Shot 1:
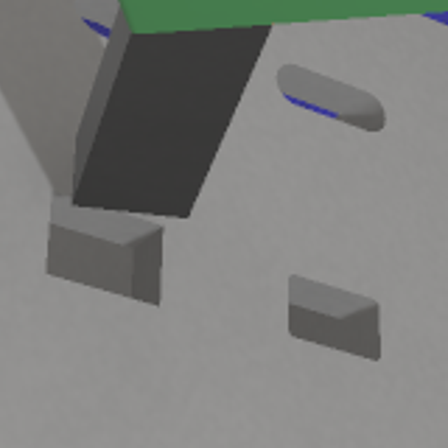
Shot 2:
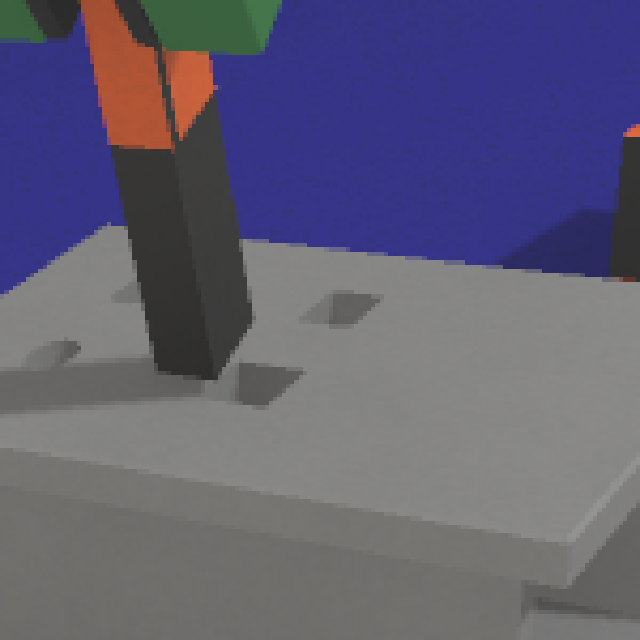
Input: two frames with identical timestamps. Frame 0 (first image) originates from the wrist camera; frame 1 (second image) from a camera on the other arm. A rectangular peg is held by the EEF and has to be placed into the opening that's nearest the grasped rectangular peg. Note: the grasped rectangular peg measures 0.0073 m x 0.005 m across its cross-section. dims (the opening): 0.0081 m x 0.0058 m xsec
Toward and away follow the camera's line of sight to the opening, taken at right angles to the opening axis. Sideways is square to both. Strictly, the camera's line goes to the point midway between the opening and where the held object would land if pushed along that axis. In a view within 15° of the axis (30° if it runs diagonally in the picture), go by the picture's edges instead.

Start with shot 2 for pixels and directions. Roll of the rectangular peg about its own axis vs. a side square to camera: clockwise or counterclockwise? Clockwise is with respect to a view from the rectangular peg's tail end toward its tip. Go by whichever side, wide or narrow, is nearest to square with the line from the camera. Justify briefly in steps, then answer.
Across its tip, its midline runs from [176, 344] to [235, 352]
Square to the camera, that would run from [173, 355] to [237, 341]
So it's rolled about 30° clockwise
So: clockwise
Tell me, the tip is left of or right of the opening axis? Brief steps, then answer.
Tip at [205, 348], opening at [251, 384]
Gap along the axis ≈ 2.3 mm
Pushed straight in, it lands at [205, 376]
Its miss has a component of 46.2 px left
Scale that way ≈ 13.16 px/mm
Offset = 46.2 / 13.16 = 3.5 mm
So: left
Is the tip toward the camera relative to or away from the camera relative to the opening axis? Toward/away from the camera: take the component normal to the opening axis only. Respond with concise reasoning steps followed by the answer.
Shot 2: tip at [205, 348], opening at [251, 384]
Shot 1: tip at [131, 179], opening at [106, 249]
Let g be the gap along the axis, d the offset away from shot 2's camera, and s the offset to the right in shot 2
s ≈ -3.5 mm
In shot 2 it looks 2.8 mm out along the axis: 0.93 g + 0.38 d = 2.8
In shot 1 it looks 3.8 mm out along the axis: 0.64 g + 0.71 d - 0.31 s = 3.8
Solving: g = 2.3 mm, d = 1.8 mm
So: away
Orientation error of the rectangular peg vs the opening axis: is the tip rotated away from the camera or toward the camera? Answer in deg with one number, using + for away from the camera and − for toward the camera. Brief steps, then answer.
If it were straight, the rectangular peg would be seen about 69° from end-on
It's seen about 51° from end-on
Its tail end leans 69 - 51 = 18° toward the camera, so its tip points away from the camera
So: 18
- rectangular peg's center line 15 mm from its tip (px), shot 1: [180, 50]
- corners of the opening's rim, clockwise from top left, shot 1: [52, 190], [163, 225], [160, 306], [45, 273]
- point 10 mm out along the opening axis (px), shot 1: [193, 181]
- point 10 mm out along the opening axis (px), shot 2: [254, 262]
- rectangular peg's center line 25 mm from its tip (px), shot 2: [156, 84]
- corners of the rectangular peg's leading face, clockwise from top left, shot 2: [195, 315], [254, 322], [216, 383], [157, 374]
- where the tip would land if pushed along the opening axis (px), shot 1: [111, 194]
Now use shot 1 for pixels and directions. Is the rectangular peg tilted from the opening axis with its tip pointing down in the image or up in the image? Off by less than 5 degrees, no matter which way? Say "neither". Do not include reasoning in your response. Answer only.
down
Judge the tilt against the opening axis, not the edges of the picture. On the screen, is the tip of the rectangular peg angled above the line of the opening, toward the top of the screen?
No
